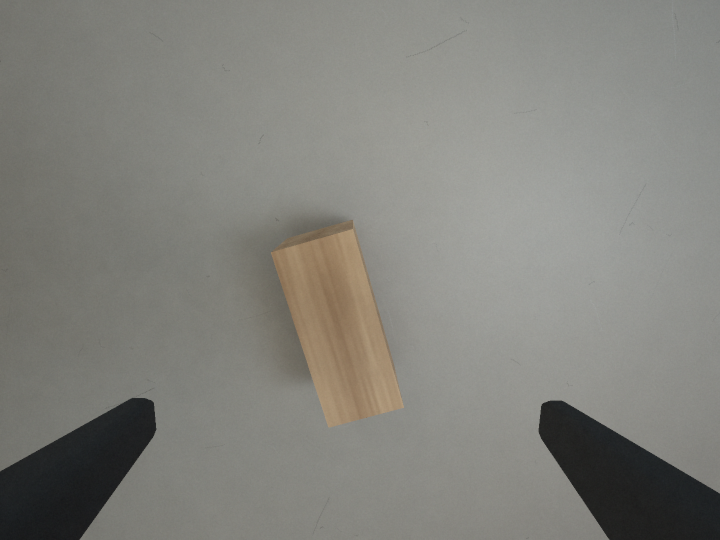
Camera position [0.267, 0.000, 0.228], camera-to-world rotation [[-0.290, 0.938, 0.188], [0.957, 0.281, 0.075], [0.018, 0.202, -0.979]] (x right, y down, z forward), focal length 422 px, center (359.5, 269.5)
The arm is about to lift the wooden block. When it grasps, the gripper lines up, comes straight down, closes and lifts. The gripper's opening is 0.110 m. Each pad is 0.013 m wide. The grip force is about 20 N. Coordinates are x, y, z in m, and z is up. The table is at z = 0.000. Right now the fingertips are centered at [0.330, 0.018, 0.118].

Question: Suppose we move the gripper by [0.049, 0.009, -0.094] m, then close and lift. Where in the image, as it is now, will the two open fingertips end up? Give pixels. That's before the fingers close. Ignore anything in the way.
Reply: [235, 405] and [444, 406]

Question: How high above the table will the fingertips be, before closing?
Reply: 0.024 m

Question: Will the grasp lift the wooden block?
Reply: No

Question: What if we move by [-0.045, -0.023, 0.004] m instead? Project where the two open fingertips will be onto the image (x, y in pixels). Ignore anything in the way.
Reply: [92, 242] and [528, 248]

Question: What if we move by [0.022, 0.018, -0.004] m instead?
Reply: [206, 486] and [561, 487]

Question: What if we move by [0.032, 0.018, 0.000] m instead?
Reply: [192, 524] and [554, 524]
